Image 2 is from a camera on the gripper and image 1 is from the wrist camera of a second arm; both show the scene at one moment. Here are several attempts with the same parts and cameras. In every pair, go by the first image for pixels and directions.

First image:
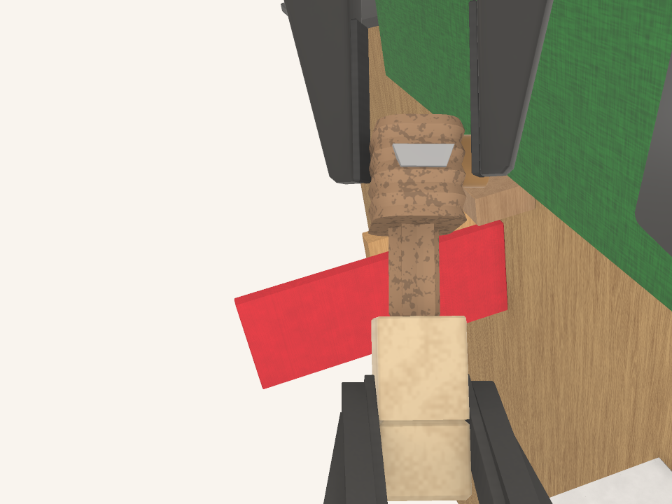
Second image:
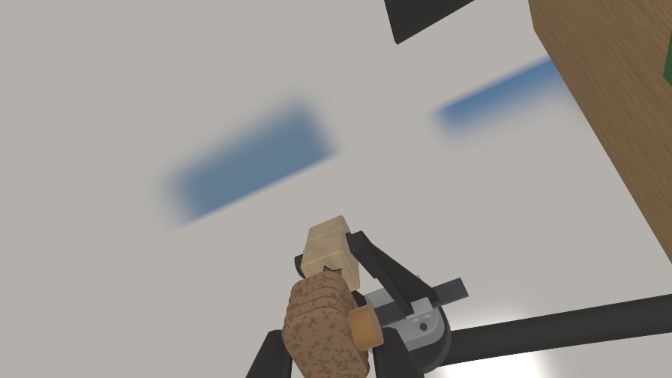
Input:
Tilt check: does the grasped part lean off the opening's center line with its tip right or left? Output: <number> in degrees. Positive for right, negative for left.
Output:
-0.6
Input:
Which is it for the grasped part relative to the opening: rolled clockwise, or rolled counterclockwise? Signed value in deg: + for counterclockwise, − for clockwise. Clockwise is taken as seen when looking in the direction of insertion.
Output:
0.0
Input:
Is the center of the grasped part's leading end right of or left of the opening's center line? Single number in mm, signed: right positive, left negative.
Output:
0
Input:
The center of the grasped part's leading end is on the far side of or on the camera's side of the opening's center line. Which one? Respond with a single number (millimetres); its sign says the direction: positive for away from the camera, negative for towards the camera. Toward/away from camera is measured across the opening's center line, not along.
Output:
0
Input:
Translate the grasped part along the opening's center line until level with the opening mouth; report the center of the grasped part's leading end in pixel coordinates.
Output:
(415, 317)

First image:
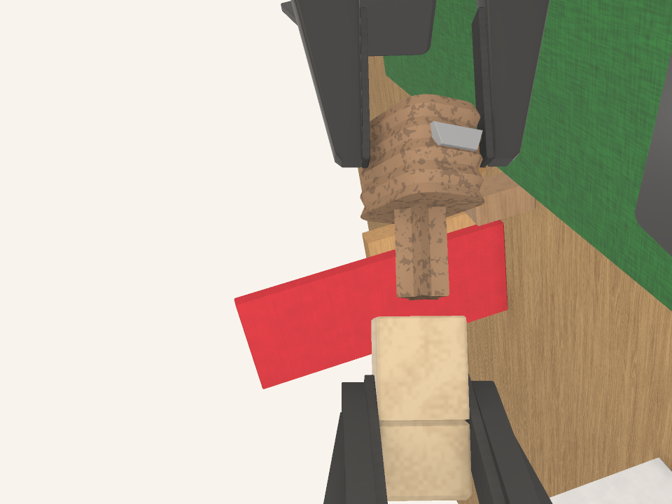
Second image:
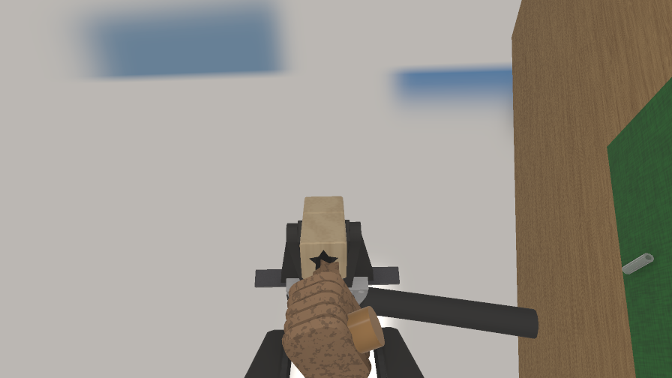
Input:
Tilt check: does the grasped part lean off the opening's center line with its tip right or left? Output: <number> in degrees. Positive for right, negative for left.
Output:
0.6
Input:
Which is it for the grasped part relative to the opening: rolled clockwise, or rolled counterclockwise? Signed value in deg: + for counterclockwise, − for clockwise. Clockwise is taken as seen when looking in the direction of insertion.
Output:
26.1
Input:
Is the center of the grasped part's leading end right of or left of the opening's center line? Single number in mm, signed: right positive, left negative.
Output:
2
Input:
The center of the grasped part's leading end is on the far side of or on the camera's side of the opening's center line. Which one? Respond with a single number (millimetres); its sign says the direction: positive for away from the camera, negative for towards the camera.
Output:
0
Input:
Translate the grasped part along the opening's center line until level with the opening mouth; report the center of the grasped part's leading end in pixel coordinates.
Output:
(423, 317)

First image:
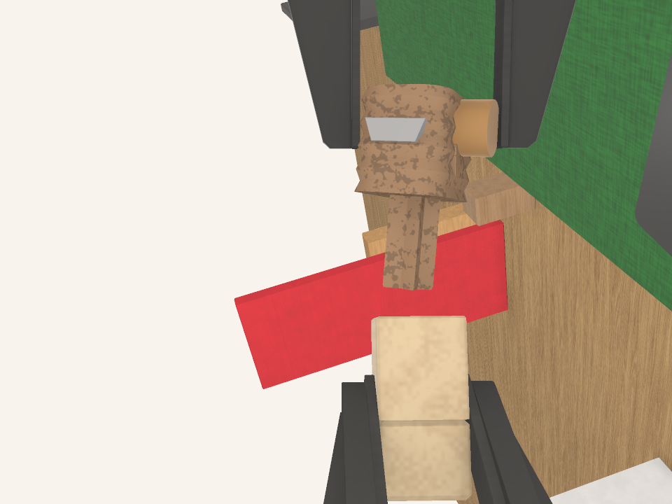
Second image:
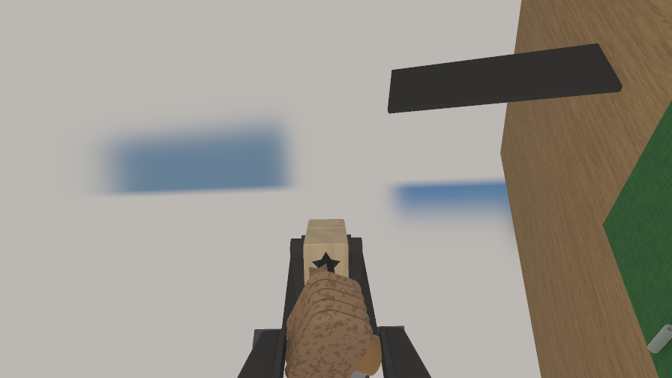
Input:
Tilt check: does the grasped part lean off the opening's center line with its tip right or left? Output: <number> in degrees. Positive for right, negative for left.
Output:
-6.0
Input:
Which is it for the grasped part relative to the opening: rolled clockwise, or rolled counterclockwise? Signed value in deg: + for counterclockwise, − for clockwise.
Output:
-25.4
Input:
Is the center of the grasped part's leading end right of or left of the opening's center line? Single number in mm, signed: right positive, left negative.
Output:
-2
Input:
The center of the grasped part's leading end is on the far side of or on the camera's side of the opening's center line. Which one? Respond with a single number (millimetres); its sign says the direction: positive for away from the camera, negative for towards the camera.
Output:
-1
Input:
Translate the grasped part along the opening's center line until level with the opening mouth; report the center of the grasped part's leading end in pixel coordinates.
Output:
(405, 317)

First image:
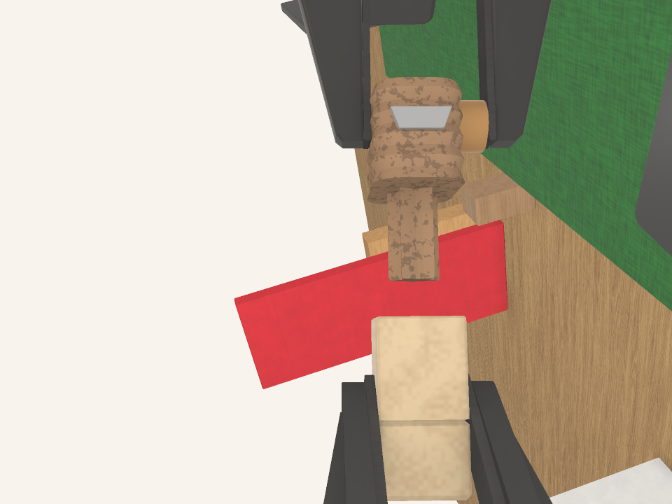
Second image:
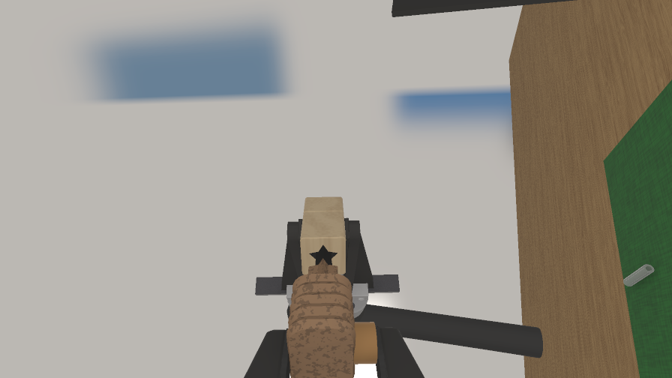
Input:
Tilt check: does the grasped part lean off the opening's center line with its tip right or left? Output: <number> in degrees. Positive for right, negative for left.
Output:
0.0
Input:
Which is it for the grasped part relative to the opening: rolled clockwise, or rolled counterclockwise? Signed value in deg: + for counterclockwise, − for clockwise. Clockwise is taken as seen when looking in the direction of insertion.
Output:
0.0
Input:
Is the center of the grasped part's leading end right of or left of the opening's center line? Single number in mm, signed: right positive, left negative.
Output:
0
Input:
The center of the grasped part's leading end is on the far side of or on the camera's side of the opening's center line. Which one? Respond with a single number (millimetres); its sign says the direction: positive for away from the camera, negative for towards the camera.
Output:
0
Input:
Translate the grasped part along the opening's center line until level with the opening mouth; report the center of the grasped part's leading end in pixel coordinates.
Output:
(416, 317)
